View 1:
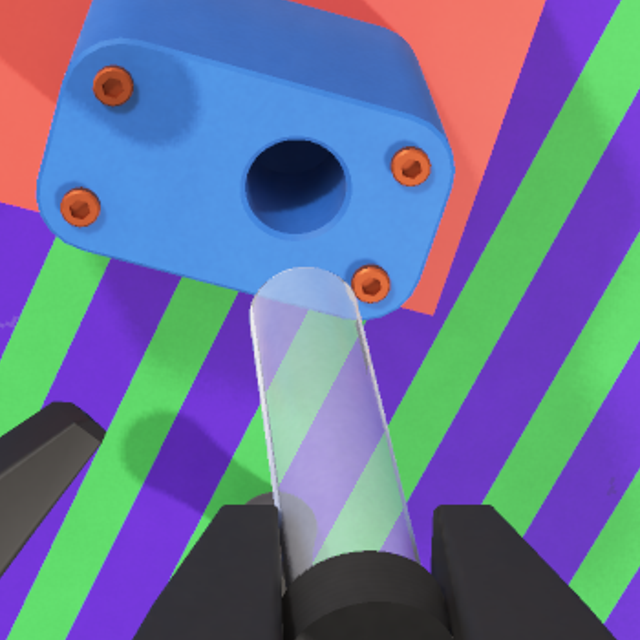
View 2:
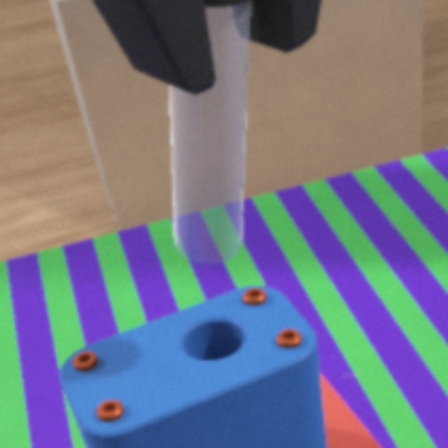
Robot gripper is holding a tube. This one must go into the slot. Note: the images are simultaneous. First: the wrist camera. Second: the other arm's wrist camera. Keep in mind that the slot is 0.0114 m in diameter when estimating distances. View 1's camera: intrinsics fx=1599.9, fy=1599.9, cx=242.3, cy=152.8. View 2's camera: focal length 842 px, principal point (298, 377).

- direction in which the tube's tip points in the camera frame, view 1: [-0.07, -0.48, 0.87]
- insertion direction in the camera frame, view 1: [0.00, -0.33, 0.94]
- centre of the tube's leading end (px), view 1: (302, 307)
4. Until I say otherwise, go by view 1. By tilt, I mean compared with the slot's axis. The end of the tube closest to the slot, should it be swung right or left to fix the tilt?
It should be swung right.
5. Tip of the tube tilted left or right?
Left
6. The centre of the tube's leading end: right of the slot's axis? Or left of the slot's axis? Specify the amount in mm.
left, 0.4 mm
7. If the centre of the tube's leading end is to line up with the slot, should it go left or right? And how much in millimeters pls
right, 0.4 mm
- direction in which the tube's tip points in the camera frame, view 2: [-0.08, 0.68, 0.73]
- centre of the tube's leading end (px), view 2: (208, 244)
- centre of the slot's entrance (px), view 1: (295, 189)
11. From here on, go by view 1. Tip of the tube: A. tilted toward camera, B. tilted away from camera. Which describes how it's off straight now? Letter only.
A
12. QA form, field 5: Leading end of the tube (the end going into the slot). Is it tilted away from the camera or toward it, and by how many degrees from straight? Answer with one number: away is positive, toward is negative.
-10°
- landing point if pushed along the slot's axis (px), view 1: (295, 224)
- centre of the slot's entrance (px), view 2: (213, 338)
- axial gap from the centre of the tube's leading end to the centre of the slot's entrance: 22.5 mm
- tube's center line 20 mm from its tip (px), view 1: (326, 435)
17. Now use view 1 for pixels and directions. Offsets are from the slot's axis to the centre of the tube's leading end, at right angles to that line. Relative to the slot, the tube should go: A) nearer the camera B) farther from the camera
A
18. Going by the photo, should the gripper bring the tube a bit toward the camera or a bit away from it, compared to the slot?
A bit toward the camera, 4.2 mm.
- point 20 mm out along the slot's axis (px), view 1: (302, 259)
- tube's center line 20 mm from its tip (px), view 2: (208, 135)
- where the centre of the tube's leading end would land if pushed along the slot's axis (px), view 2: (228, 347)
